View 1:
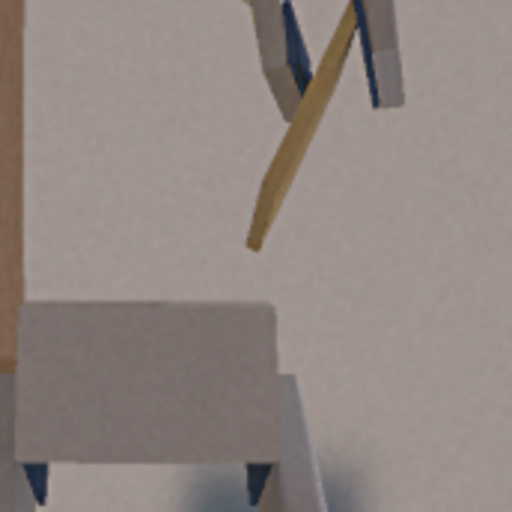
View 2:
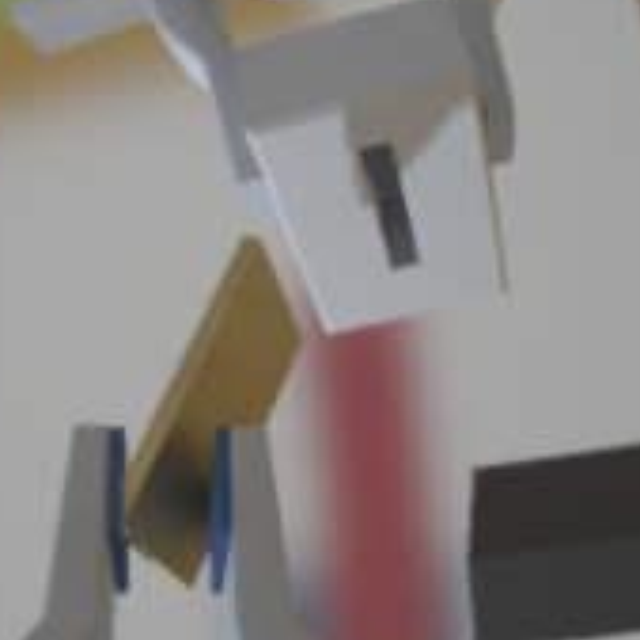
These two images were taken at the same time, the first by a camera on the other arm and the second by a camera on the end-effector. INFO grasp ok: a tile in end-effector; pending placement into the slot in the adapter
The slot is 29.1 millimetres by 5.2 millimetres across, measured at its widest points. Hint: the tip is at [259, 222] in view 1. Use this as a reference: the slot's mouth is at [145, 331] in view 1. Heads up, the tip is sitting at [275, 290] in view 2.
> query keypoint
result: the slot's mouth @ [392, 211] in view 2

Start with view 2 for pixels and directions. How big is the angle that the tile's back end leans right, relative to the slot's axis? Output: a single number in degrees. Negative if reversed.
-26.8
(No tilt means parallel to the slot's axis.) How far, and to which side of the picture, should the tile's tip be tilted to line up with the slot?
26.8° to the left
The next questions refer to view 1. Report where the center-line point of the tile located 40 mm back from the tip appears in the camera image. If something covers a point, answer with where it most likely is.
[339, 54]
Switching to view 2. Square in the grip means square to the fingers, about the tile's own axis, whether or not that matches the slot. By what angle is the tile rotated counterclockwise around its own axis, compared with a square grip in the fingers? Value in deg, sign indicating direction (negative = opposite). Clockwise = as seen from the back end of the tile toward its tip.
+21.5
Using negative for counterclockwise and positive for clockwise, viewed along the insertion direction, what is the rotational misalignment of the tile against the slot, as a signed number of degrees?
+2.9°
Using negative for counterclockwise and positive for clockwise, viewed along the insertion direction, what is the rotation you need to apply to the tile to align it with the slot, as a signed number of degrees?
-2.9°
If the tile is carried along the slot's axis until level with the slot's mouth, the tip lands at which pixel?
[268, 209]
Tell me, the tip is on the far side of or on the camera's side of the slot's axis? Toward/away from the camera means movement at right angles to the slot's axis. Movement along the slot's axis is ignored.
camera's side
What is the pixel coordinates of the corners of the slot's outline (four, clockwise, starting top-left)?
[358, 151], [390, 143], [421, 263], [393, 270]
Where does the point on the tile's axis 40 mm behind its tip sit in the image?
[162, 534]
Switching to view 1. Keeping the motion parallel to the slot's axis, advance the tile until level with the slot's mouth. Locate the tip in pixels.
[264, 322]
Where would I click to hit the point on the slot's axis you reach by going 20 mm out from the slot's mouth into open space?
[145, 220]
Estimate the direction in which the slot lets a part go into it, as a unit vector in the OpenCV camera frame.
[0.00, 0.96, -0.28]
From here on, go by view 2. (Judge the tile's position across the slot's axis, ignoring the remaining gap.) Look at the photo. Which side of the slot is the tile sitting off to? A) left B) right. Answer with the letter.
A
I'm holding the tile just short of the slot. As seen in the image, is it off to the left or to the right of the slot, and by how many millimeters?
To the left, 20.1 mm
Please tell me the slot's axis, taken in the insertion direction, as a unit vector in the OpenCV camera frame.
[0.00, -0.76, 0.65]
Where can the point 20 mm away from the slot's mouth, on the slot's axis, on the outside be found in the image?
[413, 305]
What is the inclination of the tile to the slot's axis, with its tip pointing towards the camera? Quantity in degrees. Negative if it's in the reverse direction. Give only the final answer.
+6.2
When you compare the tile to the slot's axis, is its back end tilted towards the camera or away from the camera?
away
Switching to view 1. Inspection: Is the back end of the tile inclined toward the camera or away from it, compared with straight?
The back end is inclined 5.0° away from the camera.
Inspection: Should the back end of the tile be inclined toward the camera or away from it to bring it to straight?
The back end should be inclined 5.0° toward the camera.
